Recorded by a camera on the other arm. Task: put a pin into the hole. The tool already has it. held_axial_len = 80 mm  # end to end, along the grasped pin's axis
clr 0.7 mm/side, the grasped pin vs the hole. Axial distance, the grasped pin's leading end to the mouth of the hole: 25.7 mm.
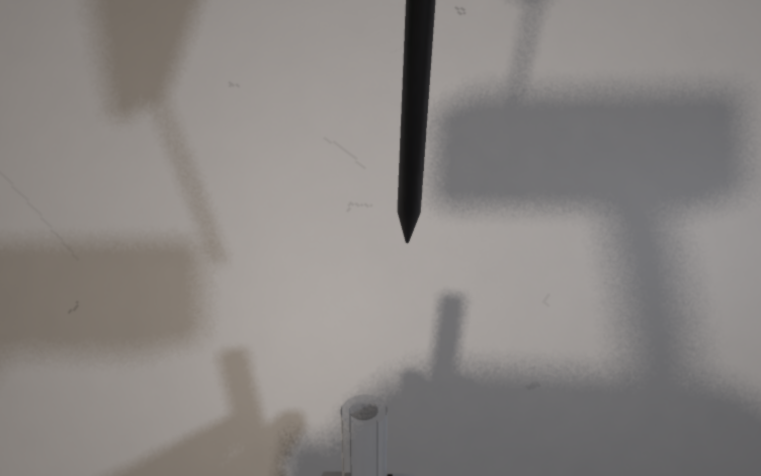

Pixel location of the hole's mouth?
(363, 409)

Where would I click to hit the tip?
(407, 242)

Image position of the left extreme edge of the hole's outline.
(349, 409)

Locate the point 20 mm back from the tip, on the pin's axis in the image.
(417, 53)

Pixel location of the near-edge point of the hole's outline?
(363, 420)

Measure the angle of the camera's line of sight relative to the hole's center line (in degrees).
50°

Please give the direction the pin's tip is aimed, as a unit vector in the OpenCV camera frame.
[-0.03, 0.89, 0.46]

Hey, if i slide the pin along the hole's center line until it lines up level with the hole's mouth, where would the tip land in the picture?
(402, 427)

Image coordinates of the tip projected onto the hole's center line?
(362, 233)

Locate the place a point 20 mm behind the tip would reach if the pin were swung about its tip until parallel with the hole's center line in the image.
(411, 53)

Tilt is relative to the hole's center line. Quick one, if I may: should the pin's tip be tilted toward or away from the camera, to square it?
Toward

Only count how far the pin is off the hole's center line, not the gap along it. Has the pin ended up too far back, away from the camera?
No

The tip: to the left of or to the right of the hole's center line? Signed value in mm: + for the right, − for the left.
5.3

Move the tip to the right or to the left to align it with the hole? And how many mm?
Left, 5.3 mm

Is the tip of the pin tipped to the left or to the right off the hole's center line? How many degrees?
Left, 1°
